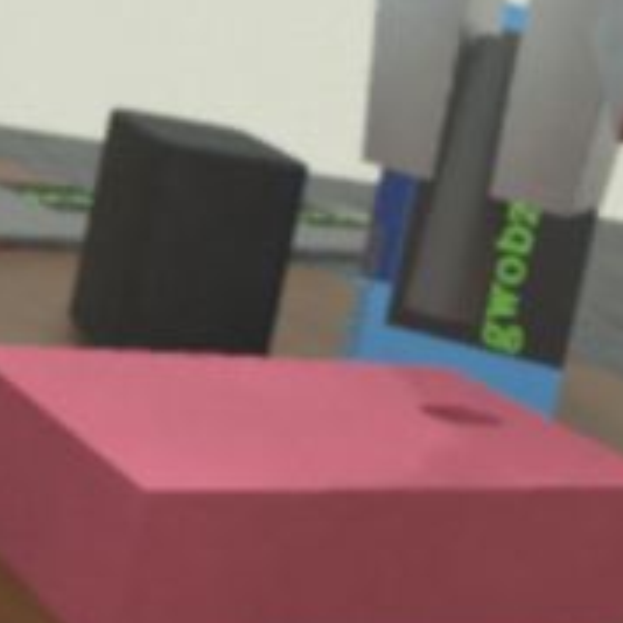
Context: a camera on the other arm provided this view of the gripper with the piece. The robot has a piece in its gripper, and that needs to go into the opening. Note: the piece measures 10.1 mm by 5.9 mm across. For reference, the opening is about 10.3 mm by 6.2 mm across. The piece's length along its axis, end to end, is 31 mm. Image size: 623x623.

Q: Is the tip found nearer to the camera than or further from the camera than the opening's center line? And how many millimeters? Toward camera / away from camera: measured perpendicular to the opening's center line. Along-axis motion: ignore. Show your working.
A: Tip at (439, 318), opening at (461, 414)
Gap along the axis ≈ 10.8 mm
Pushed straight in, it lands at (417, 416)
Its miss has a component of 13.9 px nearer to the camera
Scale that way ≈ 2.28 px/mm
Offset = 13.9 / 2.28 = 6.1 mm
Answer: 6.1 mm nearer
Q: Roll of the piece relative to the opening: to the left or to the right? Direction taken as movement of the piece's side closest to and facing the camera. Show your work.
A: Across its tip, its midline runs from (419, 312) to (459, 325)
Matched to the opening, that would run from (424, 313) to (454, 324)
So it's rolled about 20° to the right
Answer: right
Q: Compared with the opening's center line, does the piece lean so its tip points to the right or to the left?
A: left
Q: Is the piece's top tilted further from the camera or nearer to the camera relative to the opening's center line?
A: further
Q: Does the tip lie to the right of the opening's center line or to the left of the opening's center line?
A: left
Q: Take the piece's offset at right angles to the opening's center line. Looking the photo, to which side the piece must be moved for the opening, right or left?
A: Right
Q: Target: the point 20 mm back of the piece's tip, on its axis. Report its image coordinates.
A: (487, 138)
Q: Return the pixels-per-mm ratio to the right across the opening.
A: 9.3
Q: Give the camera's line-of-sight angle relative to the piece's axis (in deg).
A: 86
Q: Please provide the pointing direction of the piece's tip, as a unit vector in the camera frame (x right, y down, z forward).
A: [-0.27, 0.96, -0.06]
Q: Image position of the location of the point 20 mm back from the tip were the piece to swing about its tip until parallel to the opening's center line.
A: (479, 136)
